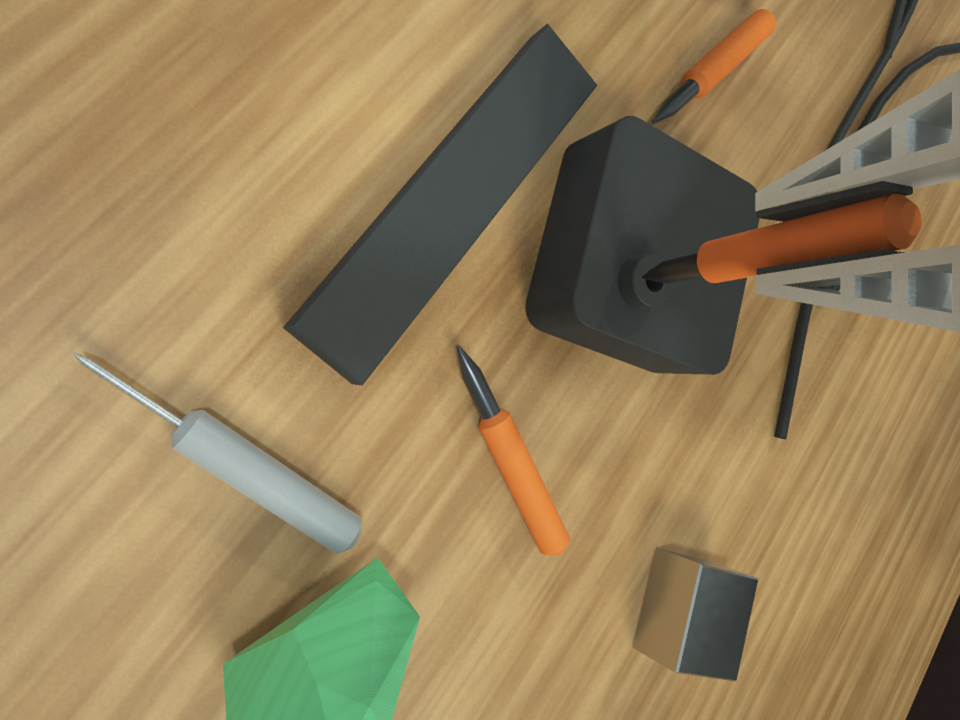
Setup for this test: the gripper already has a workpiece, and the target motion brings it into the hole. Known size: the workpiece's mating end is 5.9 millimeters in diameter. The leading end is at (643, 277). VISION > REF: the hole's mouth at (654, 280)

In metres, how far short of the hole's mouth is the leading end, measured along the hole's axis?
0.0020 m
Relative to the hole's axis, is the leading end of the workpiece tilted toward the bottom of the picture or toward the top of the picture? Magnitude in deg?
2.0° down
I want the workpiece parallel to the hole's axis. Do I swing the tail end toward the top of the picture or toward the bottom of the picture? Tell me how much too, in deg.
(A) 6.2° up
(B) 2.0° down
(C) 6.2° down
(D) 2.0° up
B
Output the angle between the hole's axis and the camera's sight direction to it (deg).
42.1
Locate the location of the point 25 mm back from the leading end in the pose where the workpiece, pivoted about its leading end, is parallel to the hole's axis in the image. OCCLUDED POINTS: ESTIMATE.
(714, 265)
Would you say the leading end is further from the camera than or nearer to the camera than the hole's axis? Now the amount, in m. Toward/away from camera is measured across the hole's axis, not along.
0.0056 m nearer
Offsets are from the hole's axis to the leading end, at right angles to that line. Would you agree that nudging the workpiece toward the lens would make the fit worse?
Yes
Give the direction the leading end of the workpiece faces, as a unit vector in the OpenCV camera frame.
[-0.45, 0.04, 0.89]
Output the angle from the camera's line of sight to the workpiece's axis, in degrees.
41.7
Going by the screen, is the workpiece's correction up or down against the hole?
The correction is down on the screen.
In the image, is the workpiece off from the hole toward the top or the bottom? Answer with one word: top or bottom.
top
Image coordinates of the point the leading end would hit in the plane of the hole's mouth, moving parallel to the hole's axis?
(638, 278)
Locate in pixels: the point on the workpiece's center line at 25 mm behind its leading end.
(714, 261)
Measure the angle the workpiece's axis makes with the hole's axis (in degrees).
2.0
